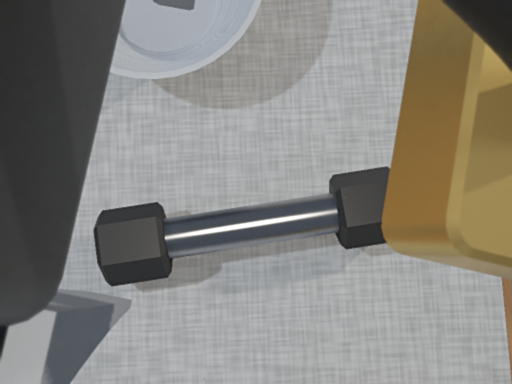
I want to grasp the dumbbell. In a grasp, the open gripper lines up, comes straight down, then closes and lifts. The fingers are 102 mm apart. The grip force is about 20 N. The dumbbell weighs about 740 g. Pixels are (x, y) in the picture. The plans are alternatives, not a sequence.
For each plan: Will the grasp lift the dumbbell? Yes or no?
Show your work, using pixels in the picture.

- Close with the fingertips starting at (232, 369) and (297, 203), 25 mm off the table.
Way in: a finger hits the dumbbell at (306, 205).
Answer: No

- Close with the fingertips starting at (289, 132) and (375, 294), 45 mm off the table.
Way in: clear.
Between the pads: nothing. They close 5 mm short of it.
Answer: No
